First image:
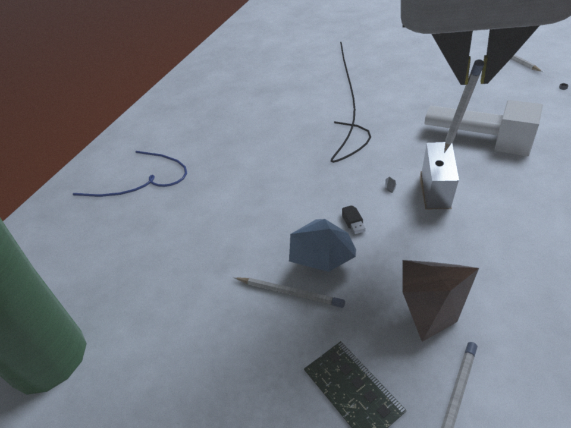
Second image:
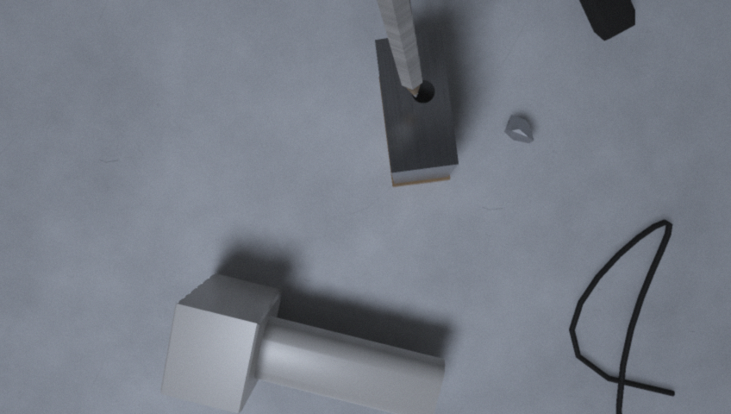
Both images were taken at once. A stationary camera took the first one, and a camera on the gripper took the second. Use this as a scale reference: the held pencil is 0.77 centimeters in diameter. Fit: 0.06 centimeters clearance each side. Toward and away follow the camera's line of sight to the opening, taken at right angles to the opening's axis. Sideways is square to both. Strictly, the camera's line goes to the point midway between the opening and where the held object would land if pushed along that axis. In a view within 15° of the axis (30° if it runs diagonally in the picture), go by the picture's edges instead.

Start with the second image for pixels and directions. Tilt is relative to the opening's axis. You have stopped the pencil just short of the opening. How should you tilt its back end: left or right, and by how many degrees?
Right, 5.4°
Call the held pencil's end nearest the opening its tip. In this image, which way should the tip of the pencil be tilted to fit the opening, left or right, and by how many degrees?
Left, 5.4 degrees
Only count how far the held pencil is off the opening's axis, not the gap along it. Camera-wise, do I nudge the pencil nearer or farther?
farther
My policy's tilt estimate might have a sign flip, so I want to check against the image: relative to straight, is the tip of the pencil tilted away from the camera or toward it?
The tip is tilted toward the camera.
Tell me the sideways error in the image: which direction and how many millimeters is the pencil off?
Left, 2.6 mm
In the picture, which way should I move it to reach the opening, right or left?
right
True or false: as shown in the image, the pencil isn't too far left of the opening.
False
